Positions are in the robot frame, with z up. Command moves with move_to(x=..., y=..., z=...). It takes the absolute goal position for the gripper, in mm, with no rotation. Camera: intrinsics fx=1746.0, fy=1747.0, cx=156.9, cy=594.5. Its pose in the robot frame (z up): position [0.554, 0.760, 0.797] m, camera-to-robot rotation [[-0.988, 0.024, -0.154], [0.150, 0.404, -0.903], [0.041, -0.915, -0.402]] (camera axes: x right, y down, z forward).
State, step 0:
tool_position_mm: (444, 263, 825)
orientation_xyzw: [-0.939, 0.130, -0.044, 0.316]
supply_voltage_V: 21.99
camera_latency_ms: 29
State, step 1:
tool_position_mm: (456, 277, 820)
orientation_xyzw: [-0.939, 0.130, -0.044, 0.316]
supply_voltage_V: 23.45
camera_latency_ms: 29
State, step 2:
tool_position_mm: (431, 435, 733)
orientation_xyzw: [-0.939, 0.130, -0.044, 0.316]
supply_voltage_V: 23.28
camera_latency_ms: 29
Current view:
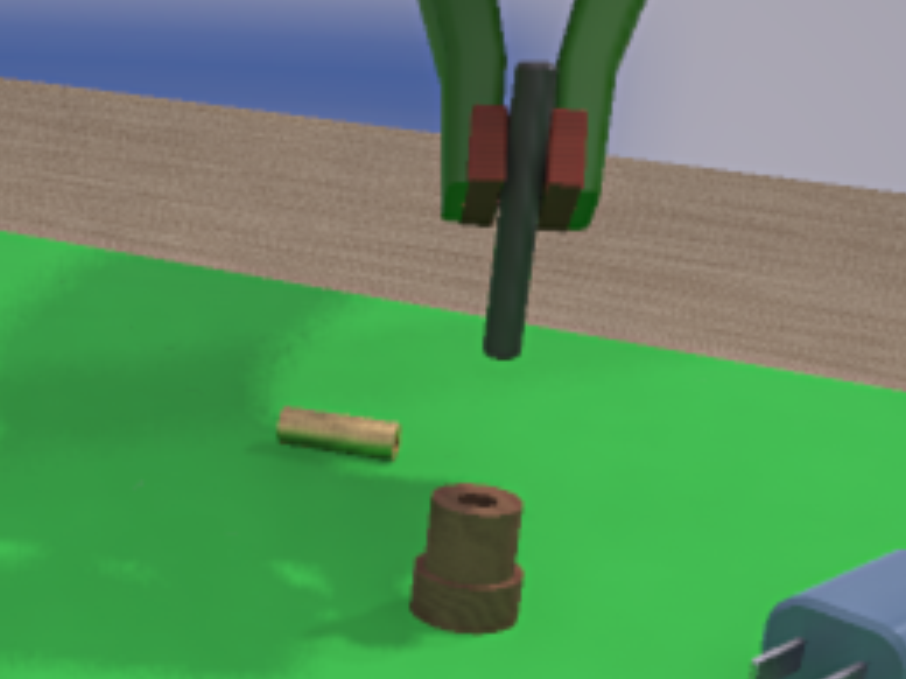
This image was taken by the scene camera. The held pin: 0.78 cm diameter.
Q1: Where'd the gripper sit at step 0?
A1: (444, 263, 825)

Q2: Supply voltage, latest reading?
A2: 23.28 V

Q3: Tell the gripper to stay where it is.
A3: move_to(x=431, y=435, z=733)
